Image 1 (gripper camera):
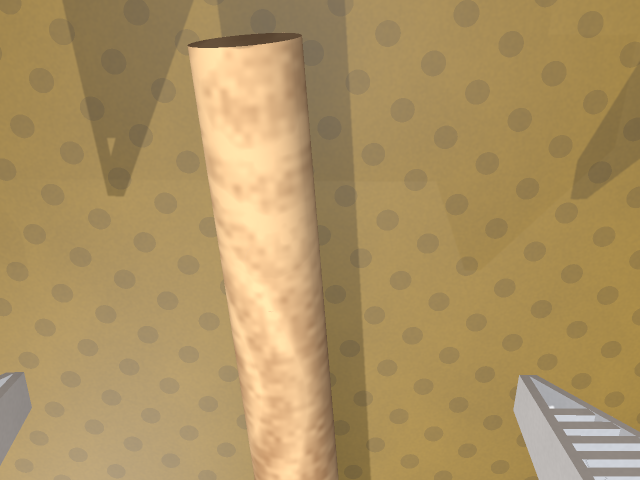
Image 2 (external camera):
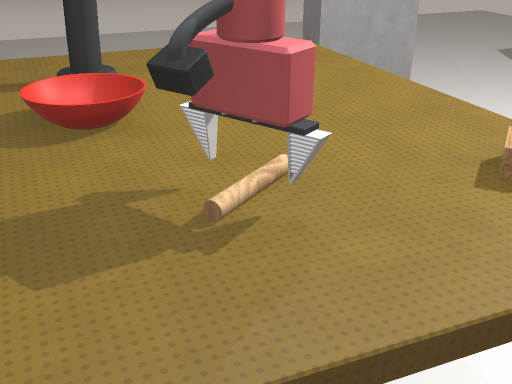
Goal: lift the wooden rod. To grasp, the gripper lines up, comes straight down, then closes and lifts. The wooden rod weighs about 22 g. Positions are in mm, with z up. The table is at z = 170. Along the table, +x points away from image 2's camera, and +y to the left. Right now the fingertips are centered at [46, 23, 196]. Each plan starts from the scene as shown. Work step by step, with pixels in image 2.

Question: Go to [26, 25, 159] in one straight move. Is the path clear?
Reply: Path of the gripper's tip: [250, 169] to [248, 215]
Height above the table: 26 mm to -11 mm
After 31 mm, a finger hits the table at [209, 191].
Answer: No.

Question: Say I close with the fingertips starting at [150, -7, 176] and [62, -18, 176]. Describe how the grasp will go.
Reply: Open fingertips: [278, 149] and [293, 182]
Their height above the table: 6 mm
Way in: clear.
The fingers overlap it by 13 mm from their tips.
They only catch its edge, so the first finger pushes it aside.
Answer: A finger catches its edge, and pushes it aside.

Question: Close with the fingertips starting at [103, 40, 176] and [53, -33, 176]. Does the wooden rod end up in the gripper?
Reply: Open fingertips: [234, 165] and [310, 186]
Their height above the table: 6 mm
Way in: clear.
The fingers overlap it by 13 mm from their tips.
Width at the pads: 19 mm
Once gripped, the pads press on it head-on.
Weight: about 22 g
Center of mass: [251, 184], 34 mm horizontally from the middle of where it's gripped
The pads can hold that.
Answer: Yes.

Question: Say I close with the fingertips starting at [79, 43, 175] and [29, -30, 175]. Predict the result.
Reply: Open fingertips: [229, 175] and [308, 198]
Their height above the table: 5 mm
Way in: clear.
The fingers overlap it by 14 mm from their tips.
Width at the pads: 19 mm
Once gripped, the pads press on it head-on.
Weight: about 22 g
Center of mass: [251, 184], 12 mm horizontally from the middle of where it's gripped
The pads can hold that.
Answer: It's held firmly, and lifts cleanly.

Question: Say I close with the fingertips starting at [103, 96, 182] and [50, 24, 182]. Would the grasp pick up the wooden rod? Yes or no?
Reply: Open fingertips: [178, 160] and [248, 181]
Their height above the table: 12 mm
Way in: a finger hits the wooden rod at [253, 174].
Answer: No
